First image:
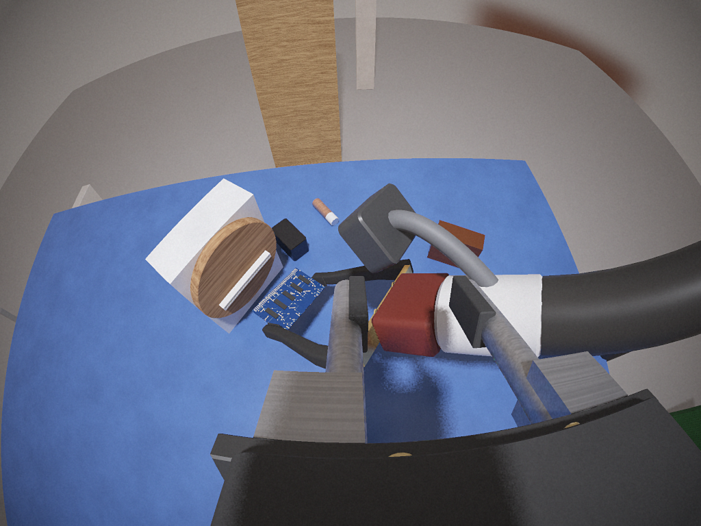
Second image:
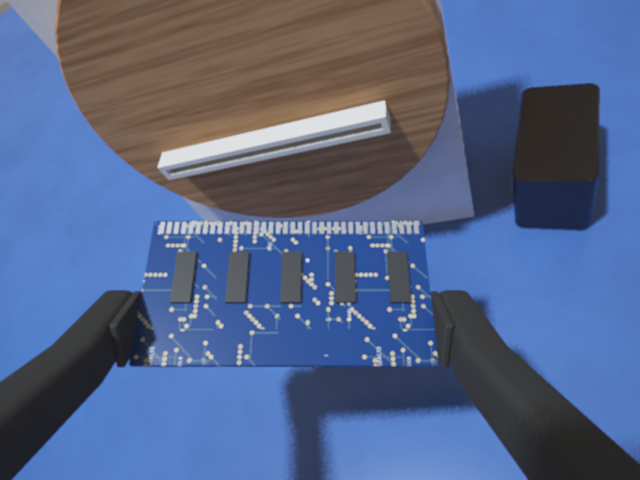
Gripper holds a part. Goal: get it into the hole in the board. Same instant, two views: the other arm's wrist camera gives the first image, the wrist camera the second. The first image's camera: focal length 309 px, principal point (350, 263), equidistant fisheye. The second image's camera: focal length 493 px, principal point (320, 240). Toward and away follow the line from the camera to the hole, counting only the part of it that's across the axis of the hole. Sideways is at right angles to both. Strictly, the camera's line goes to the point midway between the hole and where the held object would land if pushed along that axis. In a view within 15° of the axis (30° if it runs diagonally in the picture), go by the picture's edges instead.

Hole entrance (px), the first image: (247, 281)
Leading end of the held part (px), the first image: (275, 288)
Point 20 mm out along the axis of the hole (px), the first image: (260, 291)
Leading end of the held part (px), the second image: (288, 222)
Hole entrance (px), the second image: (267, 151)
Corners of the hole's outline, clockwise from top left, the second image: (166, 170), (379, 123), (381, 129), (171, 175)
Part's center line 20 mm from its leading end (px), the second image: (286, 289)
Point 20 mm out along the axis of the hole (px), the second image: (259, 199)
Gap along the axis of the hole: 31.2 mm
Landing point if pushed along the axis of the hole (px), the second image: (297, 141)
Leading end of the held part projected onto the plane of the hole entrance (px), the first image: (253, 273)
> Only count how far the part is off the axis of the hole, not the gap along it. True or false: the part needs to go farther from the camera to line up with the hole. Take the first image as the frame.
False
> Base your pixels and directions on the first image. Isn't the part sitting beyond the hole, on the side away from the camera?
Yes
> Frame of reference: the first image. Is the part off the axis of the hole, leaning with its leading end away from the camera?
No
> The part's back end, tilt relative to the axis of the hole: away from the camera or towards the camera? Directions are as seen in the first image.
Away
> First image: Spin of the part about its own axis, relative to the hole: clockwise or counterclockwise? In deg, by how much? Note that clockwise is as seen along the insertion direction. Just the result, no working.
20 degrees clockwise
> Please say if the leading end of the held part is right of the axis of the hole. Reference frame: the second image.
Yes
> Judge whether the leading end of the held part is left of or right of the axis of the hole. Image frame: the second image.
Right
